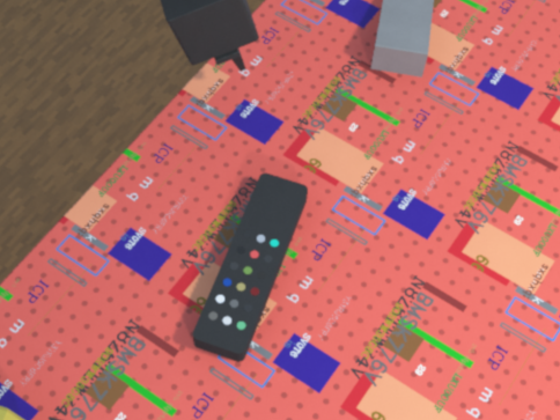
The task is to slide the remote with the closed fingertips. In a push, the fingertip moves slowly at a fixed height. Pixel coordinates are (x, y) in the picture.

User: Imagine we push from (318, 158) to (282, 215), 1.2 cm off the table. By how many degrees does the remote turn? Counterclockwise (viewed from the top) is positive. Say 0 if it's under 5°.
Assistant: 0
